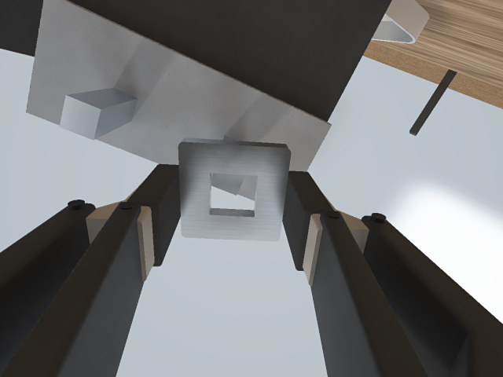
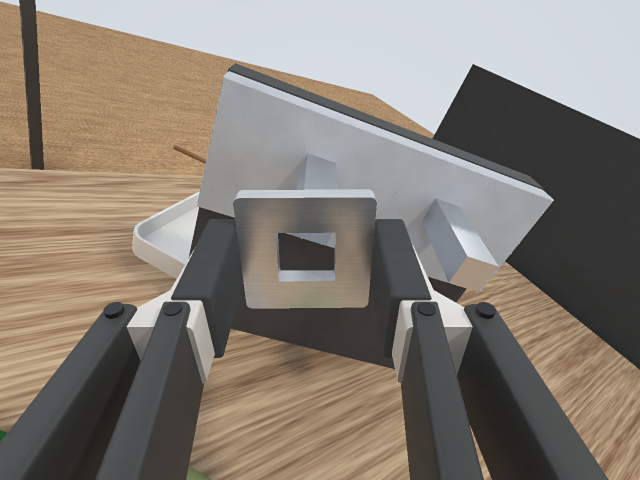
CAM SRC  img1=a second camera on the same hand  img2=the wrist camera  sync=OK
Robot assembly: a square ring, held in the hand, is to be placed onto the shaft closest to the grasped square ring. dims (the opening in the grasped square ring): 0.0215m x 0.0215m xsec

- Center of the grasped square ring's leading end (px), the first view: (233, 189)
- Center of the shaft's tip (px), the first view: (228, 177)
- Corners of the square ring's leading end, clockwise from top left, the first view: (181, 137), (289, 143), (278, 234), (184, 229)
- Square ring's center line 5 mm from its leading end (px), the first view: (233, 194)
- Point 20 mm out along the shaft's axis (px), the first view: (227, 191)
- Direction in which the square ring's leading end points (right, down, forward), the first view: [-0.02, -0.42, 0.91]
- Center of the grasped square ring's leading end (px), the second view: (306, 247)
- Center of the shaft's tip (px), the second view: (315, 225)
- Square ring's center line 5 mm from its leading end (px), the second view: (306, 255)
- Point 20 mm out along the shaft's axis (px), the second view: (314, 252)
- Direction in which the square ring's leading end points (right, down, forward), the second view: [-0.01, -0.52, 0.86]
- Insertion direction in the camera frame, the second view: [0.00, -0.55, 0.83]
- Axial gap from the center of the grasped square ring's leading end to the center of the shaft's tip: 17 mm
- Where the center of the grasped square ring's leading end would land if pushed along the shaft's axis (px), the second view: (308, 225)
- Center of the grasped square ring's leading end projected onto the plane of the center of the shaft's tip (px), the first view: (233, 177)
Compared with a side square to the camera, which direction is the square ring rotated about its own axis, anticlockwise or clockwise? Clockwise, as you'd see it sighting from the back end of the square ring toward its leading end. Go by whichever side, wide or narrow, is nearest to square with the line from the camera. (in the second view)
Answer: Anticlockwise
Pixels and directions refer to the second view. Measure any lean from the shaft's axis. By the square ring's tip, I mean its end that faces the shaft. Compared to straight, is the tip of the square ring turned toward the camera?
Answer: No
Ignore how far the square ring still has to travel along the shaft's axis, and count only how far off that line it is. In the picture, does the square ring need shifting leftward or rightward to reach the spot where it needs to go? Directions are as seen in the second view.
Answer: It needs shifting rightward.
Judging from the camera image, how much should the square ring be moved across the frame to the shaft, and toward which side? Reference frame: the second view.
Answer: 3 mm toward the right
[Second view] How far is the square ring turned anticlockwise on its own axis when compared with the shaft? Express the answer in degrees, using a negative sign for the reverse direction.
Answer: 20.1
